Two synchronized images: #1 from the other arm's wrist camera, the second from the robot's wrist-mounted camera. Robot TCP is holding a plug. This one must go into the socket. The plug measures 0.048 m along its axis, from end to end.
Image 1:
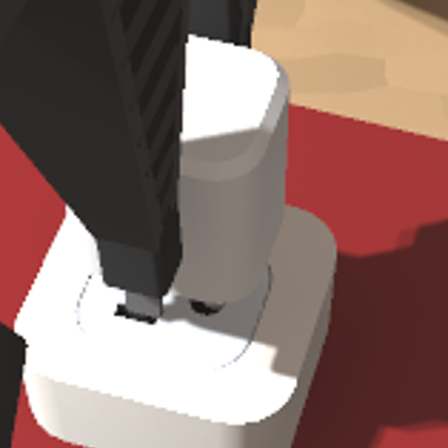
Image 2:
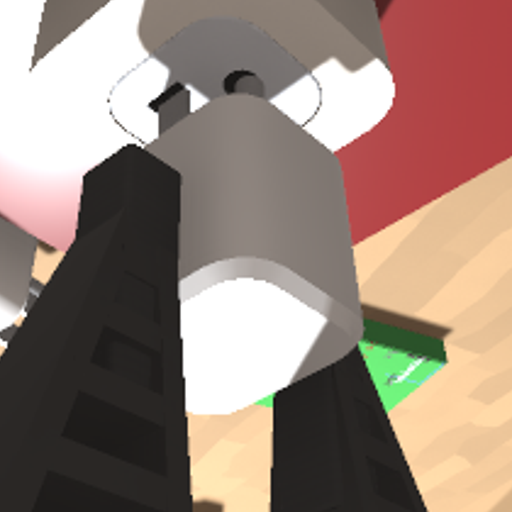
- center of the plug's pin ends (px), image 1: (184, 291)
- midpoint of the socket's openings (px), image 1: (175, 293)
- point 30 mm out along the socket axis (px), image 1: (168, 178)
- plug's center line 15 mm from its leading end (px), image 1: (180, 237)
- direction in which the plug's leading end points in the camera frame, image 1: [-0.06, 0.54, 0.84]
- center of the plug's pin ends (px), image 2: (223, 102)
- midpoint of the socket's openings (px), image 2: (215, 102)
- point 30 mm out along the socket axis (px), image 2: (217, 240)
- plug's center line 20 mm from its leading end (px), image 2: (224, 191)
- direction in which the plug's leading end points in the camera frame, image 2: [-0.05, -0.70, 0.71]
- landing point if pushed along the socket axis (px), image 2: (223, 97)
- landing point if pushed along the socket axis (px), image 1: (184, 296)
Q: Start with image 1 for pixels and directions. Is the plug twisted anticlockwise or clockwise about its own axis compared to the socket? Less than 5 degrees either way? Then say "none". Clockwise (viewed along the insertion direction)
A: none
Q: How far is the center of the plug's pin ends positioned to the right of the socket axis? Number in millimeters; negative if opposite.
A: 2
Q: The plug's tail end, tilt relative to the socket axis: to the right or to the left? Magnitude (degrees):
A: 0.4 degrees left
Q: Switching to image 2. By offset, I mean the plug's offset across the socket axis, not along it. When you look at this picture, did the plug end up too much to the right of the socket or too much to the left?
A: right
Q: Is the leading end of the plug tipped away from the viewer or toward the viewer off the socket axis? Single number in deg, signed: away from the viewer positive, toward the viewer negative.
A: -0.3
